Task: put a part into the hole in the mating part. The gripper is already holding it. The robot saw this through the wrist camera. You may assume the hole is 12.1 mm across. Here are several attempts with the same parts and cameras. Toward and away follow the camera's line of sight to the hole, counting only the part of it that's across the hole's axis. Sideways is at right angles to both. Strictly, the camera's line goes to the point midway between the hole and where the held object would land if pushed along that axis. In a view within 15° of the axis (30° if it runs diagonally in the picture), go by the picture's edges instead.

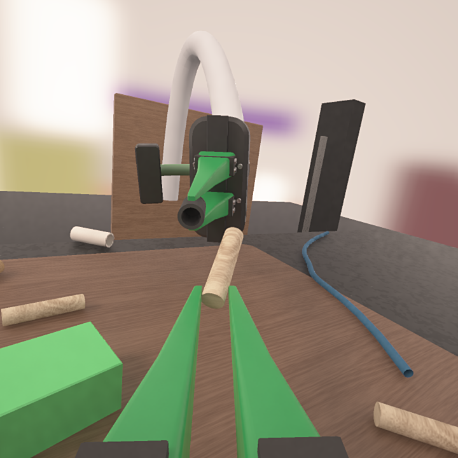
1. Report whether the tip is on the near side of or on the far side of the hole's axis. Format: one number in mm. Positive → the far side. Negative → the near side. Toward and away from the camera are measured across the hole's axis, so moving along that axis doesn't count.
9.1
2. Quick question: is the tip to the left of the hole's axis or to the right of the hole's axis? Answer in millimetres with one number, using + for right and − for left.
27.0
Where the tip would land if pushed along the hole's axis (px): x=233, y=232

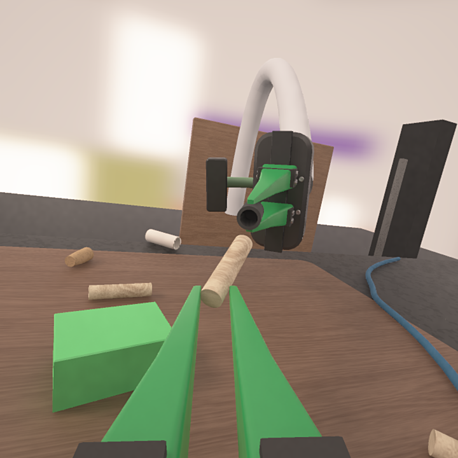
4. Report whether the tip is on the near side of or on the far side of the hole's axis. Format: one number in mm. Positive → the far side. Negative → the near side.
11.0
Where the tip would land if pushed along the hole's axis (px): x=247, y=234

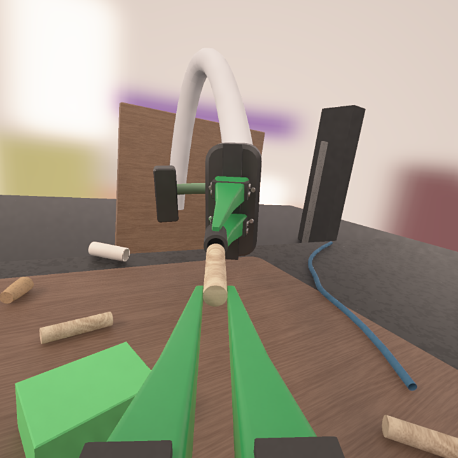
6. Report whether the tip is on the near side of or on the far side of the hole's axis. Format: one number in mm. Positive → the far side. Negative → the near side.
0.0
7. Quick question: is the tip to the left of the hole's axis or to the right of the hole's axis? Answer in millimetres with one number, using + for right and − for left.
0.0
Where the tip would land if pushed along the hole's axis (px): x=215, y=246

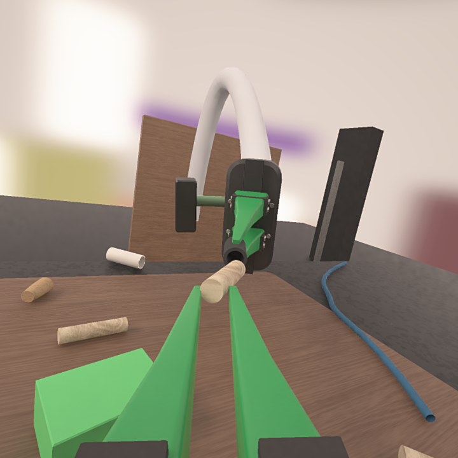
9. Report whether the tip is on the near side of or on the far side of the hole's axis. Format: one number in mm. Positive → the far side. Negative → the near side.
2.3
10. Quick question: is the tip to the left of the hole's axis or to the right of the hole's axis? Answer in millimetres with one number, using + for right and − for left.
0.8
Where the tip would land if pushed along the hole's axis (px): x=236, y=261

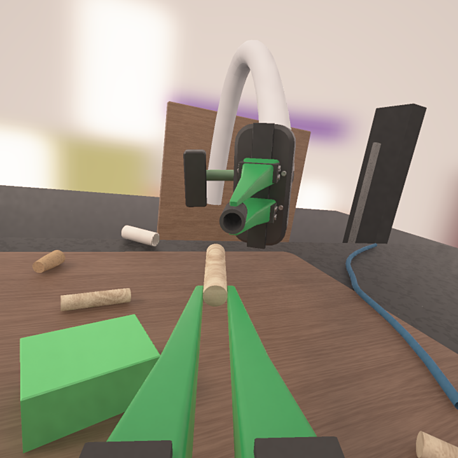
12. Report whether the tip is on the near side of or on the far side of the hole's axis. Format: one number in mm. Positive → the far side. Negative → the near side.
22.2
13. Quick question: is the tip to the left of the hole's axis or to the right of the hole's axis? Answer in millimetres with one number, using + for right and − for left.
-3.0
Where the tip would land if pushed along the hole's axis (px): x=216, y=249

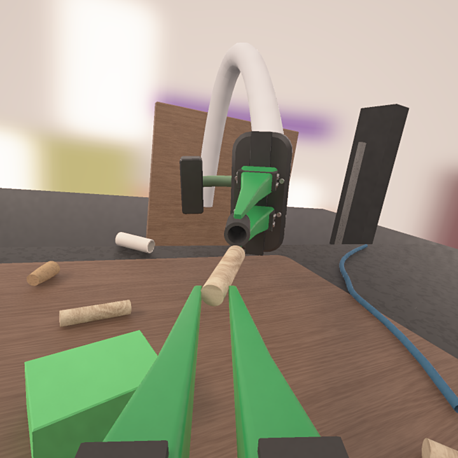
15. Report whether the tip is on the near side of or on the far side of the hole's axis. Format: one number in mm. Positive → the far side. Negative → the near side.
12.8
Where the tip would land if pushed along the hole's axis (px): x=236, y=253

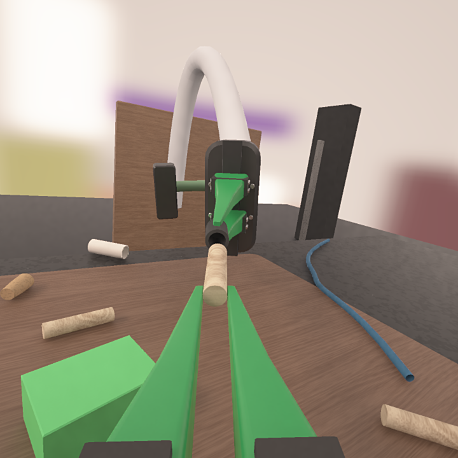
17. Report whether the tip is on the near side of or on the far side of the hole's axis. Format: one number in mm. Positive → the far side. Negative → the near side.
2.4
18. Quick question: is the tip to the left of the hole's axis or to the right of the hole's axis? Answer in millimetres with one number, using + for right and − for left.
0.1
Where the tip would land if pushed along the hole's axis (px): x=217, y=243
